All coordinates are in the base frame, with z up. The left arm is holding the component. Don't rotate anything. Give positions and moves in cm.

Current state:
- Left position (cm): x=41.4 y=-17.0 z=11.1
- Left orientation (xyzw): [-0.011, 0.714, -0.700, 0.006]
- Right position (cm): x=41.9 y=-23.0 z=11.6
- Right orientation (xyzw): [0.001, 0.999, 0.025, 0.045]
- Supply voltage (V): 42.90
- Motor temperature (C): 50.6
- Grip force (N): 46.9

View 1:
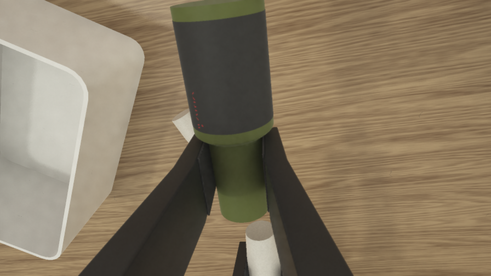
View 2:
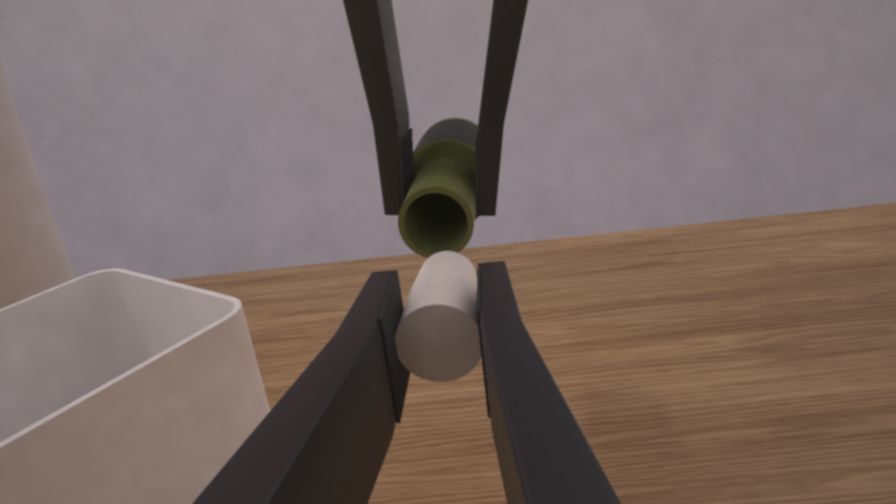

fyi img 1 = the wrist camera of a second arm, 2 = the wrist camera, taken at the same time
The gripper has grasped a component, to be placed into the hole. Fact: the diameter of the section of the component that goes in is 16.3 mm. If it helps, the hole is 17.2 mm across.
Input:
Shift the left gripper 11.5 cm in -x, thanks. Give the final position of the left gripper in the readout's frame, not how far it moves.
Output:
x=29.9 y=-17.0 z=11.1
